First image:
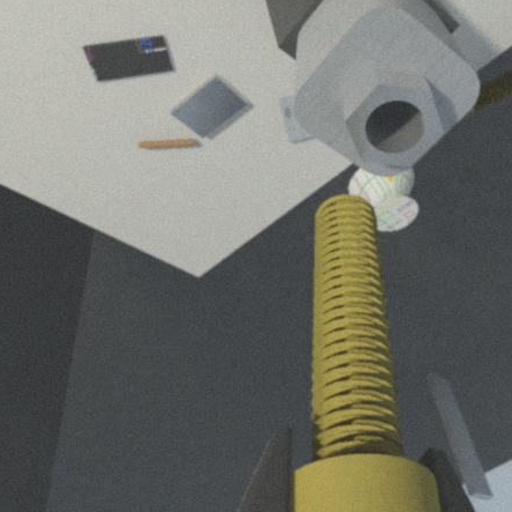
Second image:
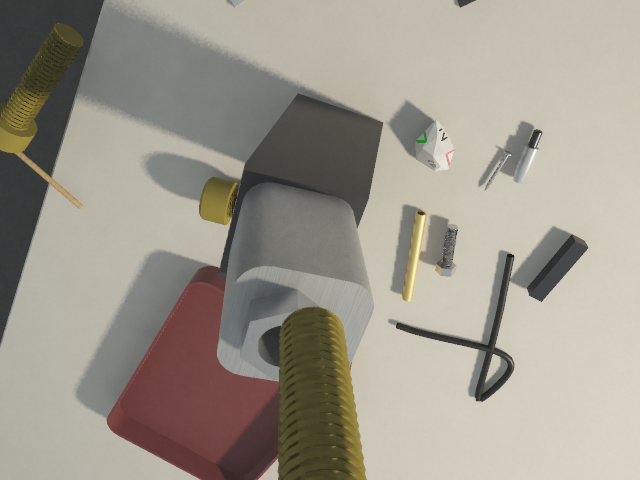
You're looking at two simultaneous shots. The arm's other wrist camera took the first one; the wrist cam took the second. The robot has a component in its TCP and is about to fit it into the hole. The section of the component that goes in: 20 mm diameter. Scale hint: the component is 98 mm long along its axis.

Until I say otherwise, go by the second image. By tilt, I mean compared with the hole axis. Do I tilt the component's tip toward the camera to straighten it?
Yes.
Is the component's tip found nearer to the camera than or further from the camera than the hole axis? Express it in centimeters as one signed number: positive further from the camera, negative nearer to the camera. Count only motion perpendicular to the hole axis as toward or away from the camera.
-2.56
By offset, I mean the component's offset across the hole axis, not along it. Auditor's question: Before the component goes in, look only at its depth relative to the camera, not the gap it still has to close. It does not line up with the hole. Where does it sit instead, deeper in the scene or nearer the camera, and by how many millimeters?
Nearer the camera, 25.6 mm
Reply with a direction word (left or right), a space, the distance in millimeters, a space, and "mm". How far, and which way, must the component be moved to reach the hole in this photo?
left 8.8 mm
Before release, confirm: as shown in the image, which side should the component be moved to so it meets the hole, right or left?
Left
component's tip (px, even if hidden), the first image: (345, 216)
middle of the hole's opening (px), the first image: (395, 127)
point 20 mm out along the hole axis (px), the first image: (404, 159)
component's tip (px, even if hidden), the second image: (311, 331)
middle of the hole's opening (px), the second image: (285, 346)
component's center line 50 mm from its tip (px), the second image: (321, 465)
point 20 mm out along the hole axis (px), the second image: (286, 388)
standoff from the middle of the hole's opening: 2.12 cm
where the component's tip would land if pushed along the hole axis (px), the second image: (308, 289)
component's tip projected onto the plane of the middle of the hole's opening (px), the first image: (342, 178)
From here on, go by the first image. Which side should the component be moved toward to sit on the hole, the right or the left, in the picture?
right
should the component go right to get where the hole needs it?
yes
